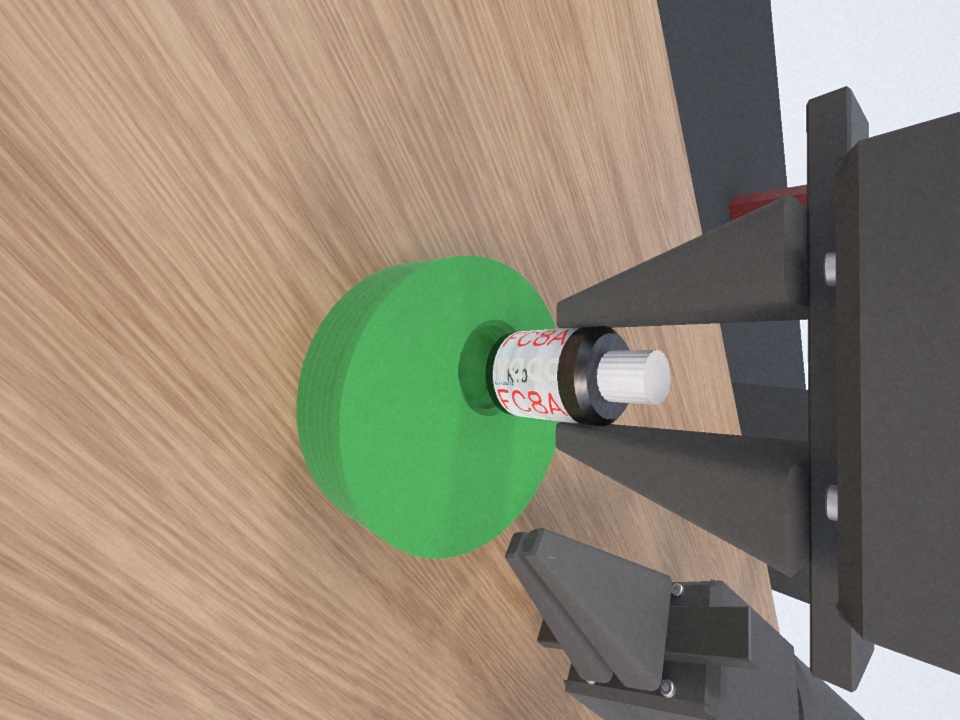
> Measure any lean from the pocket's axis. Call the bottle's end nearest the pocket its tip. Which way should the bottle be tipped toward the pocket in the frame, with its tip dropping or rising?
rising

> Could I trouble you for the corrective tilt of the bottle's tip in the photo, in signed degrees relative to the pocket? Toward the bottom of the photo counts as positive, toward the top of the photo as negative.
-4°

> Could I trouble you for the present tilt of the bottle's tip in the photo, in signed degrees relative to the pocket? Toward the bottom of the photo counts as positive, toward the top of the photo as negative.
+4°

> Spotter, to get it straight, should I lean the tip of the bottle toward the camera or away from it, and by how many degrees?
Toward the camera, 4°

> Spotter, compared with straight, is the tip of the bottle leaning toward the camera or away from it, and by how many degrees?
Away from the camera, 4°

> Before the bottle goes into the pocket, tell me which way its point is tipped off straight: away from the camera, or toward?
Away

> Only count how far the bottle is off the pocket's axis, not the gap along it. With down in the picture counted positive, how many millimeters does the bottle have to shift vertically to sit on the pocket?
-1.0 mm
